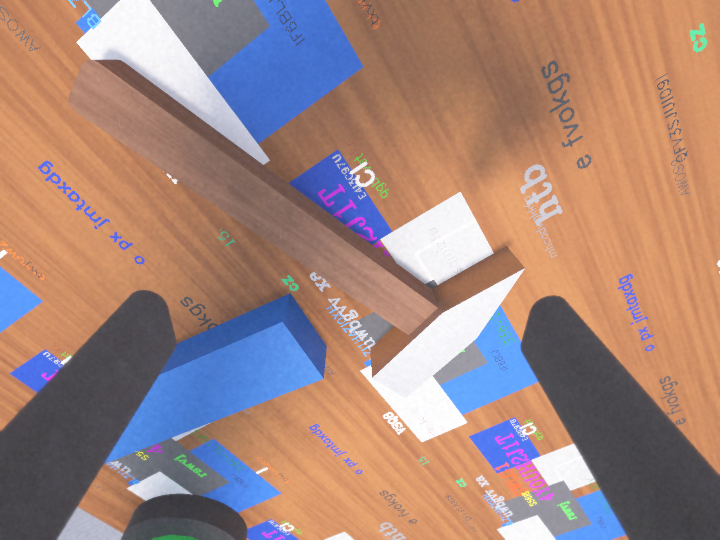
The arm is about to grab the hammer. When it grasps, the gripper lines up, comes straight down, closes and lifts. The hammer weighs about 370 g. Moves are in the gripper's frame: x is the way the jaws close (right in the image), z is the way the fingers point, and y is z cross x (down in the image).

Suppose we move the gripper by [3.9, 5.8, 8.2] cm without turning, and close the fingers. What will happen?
It's held firmly, and lifts cleanly.
